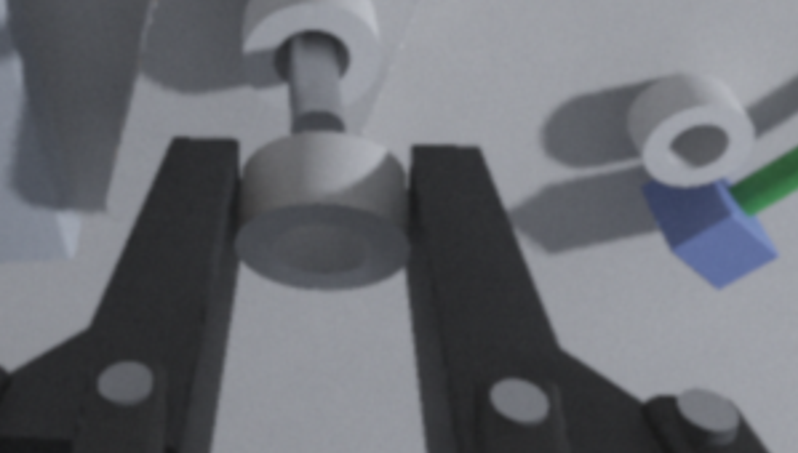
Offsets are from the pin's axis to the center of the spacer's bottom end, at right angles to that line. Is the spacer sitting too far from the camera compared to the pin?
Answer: No
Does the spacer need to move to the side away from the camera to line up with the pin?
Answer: Yes
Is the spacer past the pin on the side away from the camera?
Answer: No
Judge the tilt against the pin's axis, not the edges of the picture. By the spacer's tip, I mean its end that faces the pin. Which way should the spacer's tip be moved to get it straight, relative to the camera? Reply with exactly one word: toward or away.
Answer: away
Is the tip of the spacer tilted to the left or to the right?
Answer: The tip is tilted to the right.
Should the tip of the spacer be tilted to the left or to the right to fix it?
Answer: The tip should be tilted to the left.
